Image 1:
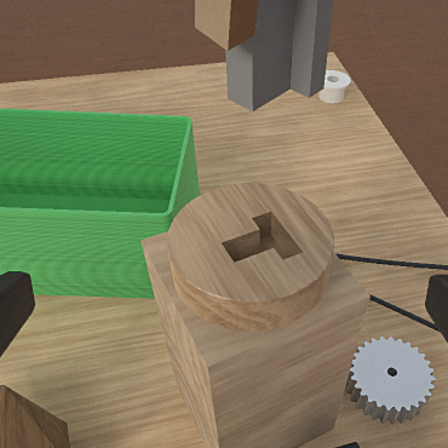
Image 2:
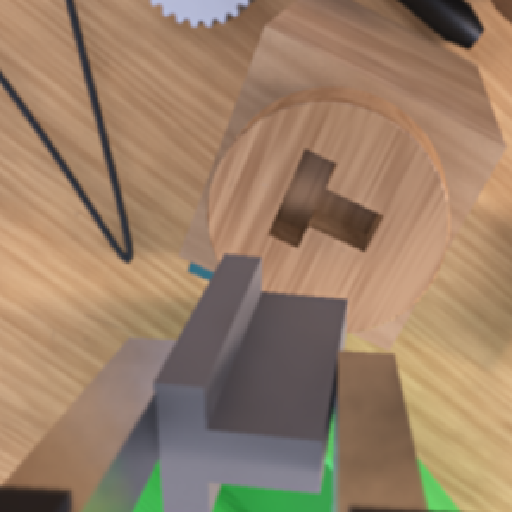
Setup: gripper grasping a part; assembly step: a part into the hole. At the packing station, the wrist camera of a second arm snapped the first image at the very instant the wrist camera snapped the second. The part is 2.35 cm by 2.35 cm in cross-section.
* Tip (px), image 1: (267, 89)
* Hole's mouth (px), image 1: (257, 241)
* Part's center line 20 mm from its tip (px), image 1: (268, 17)
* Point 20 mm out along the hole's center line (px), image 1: (258, 201)
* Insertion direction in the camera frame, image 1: [-0.04, 0.63, 0.77]
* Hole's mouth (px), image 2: (330, 213)
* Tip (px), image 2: (285, 315)
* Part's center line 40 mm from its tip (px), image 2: (247, 436)
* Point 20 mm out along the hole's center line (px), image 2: (322, 242)
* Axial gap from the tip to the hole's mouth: 61.4 mm
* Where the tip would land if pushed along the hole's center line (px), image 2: (320, 208)
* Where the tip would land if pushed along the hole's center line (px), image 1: (264, 239)

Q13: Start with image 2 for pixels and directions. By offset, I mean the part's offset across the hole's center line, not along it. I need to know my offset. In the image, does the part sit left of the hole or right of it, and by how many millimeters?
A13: Left of it, 2.9 mm

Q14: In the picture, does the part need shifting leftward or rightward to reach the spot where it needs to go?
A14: It needs shifting rightward.

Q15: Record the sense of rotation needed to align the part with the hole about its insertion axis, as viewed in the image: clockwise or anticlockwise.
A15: clockwise

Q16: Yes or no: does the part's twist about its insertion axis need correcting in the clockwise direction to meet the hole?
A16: Yes

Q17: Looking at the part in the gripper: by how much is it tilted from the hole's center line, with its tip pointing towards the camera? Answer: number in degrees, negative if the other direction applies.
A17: 0.0

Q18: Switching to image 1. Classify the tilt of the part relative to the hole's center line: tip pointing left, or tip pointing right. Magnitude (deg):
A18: 0.0 deg
